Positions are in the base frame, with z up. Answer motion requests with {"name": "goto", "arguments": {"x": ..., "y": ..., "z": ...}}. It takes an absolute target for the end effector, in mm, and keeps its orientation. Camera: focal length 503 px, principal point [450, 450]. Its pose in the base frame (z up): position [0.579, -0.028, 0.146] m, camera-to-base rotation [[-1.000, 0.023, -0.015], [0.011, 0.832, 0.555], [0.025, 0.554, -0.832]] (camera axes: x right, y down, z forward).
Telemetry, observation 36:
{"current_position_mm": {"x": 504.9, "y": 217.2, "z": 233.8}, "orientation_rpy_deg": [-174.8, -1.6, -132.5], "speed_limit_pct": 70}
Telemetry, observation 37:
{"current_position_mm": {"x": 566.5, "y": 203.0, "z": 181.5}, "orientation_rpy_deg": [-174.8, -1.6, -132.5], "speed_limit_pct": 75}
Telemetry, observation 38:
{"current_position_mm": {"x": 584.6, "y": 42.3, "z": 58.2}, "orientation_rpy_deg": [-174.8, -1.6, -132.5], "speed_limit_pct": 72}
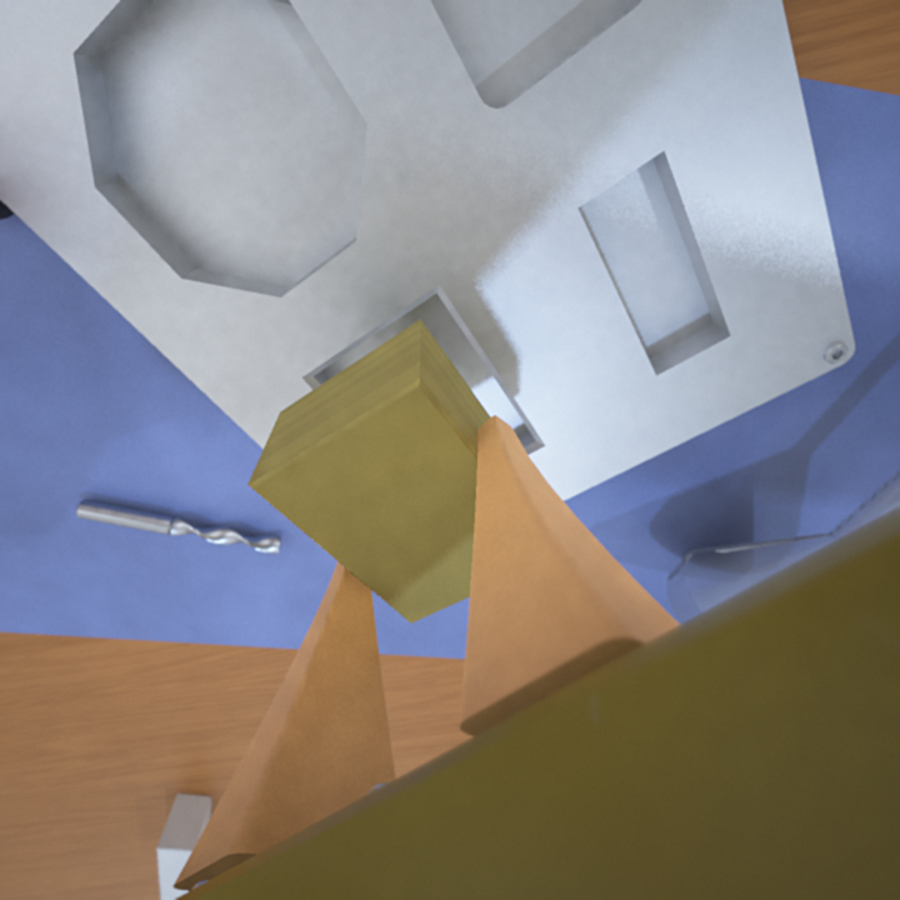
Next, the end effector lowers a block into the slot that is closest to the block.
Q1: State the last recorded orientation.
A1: [-174.8, -1.6, -132.5]

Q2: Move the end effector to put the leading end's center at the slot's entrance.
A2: {"name": "goto", "arguments": {"x": 581.5, "y": 47.7, "z": 32.4}}

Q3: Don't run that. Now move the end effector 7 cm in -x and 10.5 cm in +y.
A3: {"name": "goto", "arguments": {"x": 514.6, "y": 147.3, "z": 58.2}}

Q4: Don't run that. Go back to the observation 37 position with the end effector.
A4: {"name": "goto", "arguments": {"x": 566.5, "y": 203.0, "z": 181.5}}
